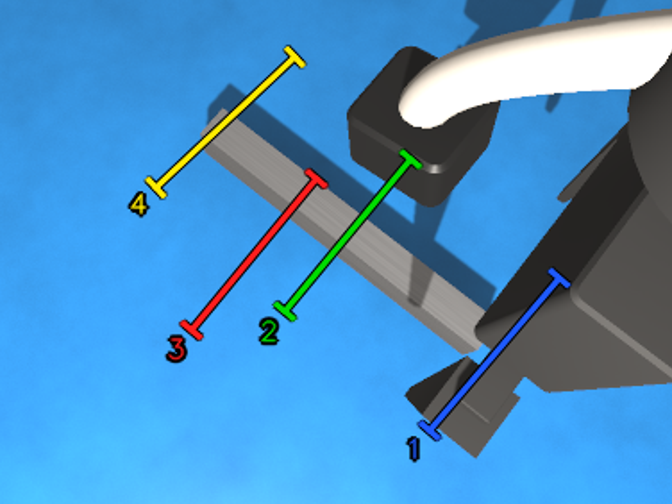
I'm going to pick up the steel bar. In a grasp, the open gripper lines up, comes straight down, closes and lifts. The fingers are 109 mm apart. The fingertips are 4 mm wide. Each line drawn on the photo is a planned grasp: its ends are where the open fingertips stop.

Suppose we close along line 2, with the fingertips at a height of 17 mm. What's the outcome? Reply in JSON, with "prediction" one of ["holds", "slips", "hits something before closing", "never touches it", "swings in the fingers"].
{"prediction": "holds"}
